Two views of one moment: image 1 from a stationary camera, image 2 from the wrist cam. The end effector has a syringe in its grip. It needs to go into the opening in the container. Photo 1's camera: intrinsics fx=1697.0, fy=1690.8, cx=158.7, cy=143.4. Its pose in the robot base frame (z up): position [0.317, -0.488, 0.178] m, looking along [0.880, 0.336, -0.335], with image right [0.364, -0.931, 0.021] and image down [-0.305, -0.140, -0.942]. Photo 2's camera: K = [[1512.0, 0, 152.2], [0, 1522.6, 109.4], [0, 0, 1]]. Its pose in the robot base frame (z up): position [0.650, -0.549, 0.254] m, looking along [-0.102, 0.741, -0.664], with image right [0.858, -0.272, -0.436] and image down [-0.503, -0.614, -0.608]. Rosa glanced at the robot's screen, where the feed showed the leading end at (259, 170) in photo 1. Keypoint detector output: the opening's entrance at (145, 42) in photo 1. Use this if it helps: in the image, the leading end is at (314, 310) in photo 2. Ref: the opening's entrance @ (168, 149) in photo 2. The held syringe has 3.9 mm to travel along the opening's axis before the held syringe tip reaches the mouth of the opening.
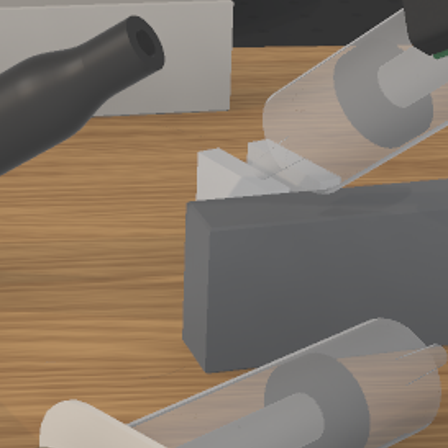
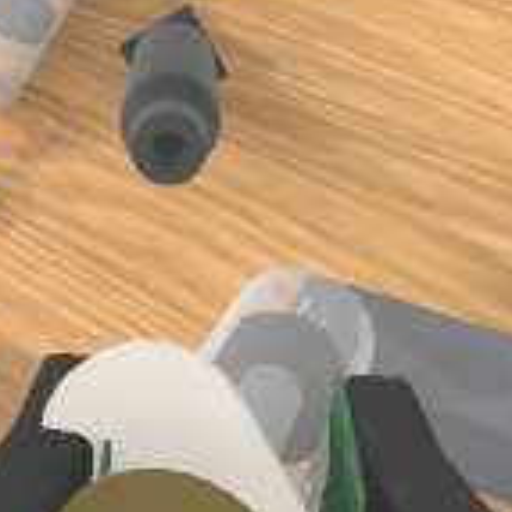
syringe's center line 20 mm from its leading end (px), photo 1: (326, 128)
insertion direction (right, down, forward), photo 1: [-0.78, 0.42, 0.47]
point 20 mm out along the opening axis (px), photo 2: (167, 174)
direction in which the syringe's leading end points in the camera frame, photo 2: [0.26, -0.18, 0.95]
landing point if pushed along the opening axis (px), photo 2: (312, 303)
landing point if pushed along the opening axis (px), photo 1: (244, 177)

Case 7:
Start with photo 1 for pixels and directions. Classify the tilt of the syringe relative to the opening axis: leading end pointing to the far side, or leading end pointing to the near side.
far side

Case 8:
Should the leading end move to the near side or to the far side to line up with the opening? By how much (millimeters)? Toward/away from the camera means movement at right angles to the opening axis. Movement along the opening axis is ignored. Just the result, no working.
10.6 mm to the near side

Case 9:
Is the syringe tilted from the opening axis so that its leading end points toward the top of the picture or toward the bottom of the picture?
down

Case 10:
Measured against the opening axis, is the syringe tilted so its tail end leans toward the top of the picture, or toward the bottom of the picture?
up

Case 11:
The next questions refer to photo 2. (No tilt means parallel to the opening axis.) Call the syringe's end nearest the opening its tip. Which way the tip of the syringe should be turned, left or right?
It should be turned to the left.

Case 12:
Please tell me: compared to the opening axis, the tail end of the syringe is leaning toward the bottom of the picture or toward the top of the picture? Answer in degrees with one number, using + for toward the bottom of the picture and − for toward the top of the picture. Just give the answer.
1
